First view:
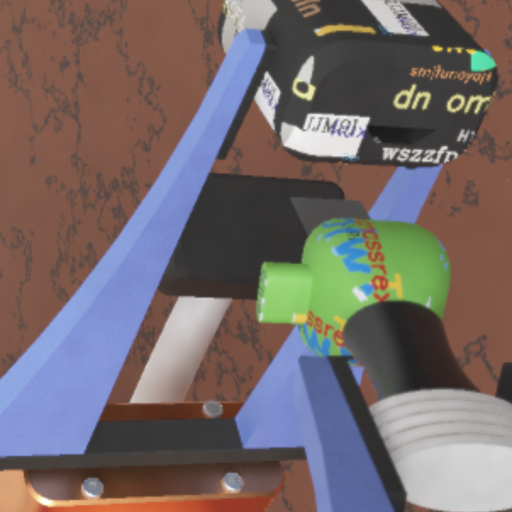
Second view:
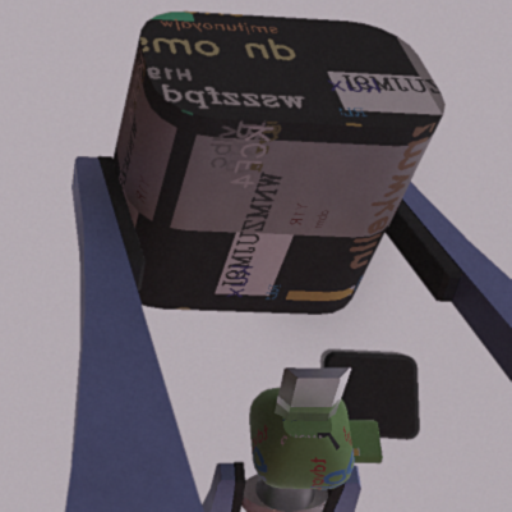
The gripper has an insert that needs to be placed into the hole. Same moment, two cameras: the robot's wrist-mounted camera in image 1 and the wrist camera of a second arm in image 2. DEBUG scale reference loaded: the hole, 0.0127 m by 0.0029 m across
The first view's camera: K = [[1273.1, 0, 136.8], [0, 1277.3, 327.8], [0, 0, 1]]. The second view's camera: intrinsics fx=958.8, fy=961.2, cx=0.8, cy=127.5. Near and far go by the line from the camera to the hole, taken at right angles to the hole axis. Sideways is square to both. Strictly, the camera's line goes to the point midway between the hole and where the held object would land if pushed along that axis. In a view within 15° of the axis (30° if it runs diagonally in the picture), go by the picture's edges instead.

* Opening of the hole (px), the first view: (397, 135)
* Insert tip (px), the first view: (323, 204)
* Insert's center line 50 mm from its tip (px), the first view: (418, 380)
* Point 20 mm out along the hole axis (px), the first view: (453, 209)
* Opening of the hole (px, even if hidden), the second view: (214, 282)
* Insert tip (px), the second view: (318, 373)
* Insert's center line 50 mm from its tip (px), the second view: (289, 476)
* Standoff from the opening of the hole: 19.6 mm
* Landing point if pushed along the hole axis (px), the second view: (360, 289)
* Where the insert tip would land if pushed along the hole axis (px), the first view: (276, 129)

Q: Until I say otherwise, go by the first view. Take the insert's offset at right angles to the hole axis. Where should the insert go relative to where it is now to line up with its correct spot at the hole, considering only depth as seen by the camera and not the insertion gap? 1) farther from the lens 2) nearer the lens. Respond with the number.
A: 1

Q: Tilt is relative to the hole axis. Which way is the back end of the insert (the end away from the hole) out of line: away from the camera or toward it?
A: Toward it

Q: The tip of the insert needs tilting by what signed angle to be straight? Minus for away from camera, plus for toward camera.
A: +18°

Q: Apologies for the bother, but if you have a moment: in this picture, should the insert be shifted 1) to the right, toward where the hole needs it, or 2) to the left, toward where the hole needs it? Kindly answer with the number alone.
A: 1

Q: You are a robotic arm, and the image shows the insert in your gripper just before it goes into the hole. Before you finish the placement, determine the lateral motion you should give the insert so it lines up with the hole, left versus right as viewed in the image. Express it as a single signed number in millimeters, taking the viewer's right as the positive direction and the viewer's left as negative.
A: +14.4 mm

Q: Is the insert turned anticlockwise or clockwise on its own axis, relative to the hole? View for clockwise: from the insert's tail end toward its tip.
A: Anticlockwise

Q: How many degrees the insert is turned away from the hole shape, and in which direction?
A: 6° counterclockwise

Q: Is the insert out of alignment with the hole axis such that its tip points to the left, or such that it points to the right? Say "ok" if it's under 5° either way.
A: ok

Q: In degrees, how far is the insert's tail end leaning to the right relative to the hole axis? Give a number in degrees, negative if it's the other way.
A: -1
